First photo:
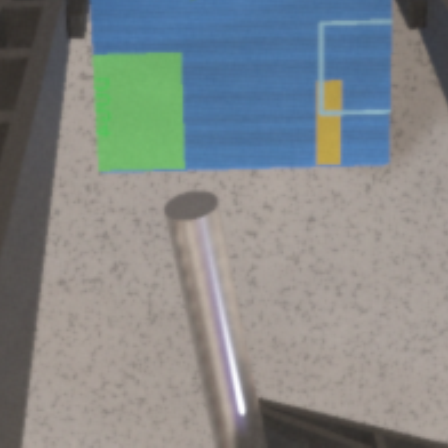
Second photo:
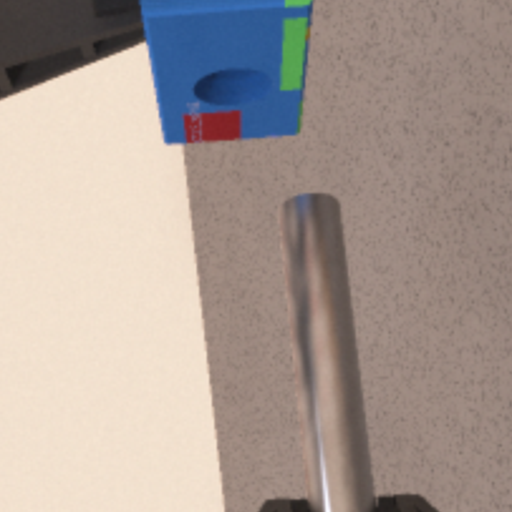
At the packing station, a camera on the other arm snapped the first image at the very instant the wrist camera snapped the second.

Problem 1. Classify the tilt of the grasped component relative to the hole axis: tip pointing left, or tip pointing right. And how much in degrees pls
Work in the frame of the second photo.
Left, 1°

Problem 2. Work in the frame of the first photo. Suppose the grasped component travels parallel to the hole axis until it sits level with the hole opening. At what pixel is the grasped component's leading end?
(188, 109)

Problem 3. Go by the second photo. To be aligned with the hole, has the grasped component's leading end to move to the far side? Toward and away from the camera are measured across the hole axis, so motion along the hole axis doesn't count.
No

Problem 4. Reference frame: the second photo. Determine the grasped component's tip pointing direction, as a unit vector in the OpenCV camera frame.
[-0.08, -0.95, 0.31]

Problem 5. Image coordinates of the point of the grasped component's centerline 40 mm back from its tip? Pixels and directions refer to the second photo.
(337, 460)

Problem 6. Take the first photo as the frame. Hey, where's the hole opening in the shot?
(228, 135)

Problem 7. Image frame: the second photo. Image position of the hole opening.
(233, 87)

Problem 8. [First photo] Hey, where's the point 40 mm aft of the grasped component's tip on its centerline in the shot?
(232, 405)

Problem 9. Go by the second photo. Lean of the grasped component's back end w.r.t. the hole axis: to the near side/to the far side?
Near side

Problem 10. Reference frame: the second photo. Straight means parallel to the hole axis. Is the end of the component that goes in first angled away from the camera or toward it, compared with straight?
away

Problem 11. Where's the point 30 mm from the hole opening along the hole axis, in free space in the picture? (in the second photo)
(249, 282)

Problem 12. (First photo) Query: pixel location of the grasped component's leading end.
(191, 205)

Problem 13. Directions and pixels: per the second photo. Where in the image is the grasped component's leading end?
(309, 208)

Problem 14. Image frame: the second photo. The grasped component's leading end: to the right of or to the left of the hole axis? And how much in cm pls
Right, 0.96 cm

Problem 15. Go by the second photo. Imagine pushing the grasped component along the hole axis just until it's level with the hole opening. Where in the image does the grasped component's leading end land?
(299, 100)
